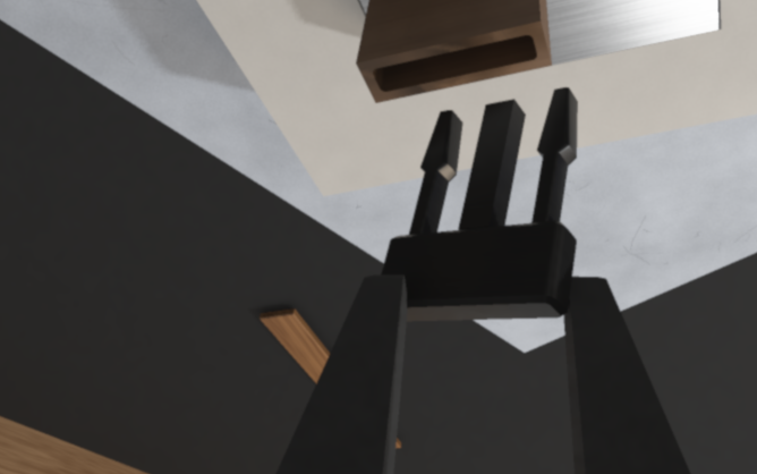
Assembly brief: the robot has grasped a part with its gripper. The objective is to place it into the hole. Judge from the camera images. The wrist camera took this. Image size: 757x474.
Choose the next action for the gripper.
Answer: Tilt the part's rear end 9.3 degrees right and 13.8 degrees to the near side, pivoting on its leading end. Turn it 12.2 degrees clockwise, as seen from its rear end. Move the part 10.9 mm left and 4.7 mm to the near side. Then slide it straight in.

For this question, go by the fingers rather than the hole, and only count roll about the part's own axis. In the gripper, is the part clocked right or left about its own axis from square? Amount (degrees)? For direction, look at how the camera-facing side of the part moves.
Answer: Left, 29.0 degrees
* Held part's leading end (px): (506, 107)
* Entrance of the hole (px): (453, 64)
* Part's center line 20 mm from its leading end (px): (489, 190)
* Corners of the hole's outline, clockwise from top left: (370, 69), (531, 33), (538, 58), (381, 92)
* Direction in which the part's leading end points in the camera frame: [0.17, -0.87, 0.45]
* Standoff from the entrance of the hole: 7.7 mm
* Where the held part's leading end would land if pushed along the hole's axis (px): (505, 84)
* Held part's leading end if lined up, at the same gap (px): (452, 87)
